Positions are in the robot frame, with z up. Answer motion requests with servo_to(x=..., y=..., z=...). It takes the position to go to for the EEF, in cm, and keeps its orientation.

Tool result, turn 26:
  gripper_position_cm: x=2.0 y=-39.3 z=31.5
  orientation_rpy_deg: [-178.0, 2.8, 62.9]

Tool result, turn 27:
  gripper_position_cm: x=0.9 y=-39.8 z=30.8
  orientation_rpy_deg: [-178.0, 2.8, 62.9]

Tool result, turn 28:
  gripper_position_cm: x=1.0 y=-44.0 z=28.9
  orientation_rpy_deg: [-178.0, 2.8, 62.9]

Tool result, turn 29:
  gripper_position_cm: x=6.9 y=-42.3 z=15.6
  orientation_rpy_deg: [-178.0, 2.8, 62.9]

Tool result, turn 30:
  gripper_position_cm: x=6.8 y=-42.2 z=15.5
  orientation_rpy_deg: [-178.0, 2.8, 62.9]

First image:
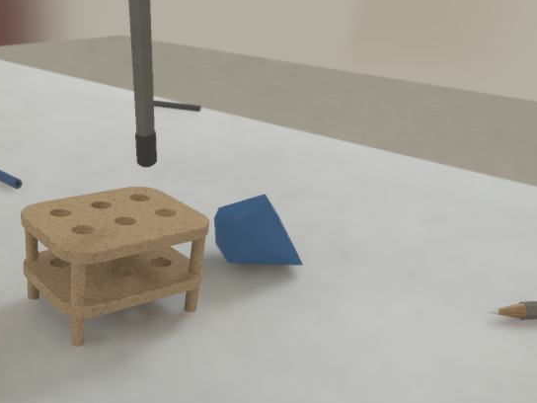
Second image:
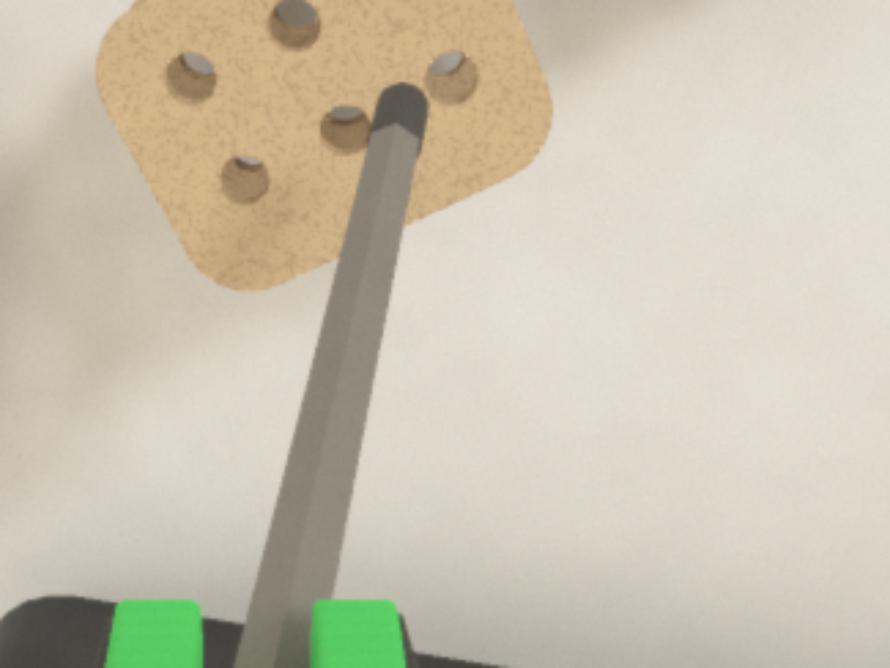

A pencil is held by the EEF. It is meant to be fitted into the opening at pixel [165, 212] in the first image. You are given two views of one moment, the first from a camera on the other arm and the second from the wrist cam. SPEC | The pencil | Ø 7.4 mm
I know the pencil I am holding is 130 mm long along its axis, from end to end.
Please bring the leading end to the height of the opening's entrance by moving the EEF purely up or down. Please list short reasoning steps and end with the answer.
Now at x=6.8 y=-42.2 z=15.5
Move by x=0.0 y=0.0 z=-1.9
x: 6.8 + 0.0 = 6.8
y: -42.2 + 0.0 = -42.2
z: 15.5 - 1.9 = 13.6
Answer: servo_to(x=6.8, y=-42.2, z=13.6)
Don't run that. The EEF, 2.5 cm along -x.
servo_to(x=4.3, y=-42.2, z=15.5)
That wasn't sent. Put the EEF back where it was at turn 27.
servo_to(x=0.9, y=-39.8, z=30.8)
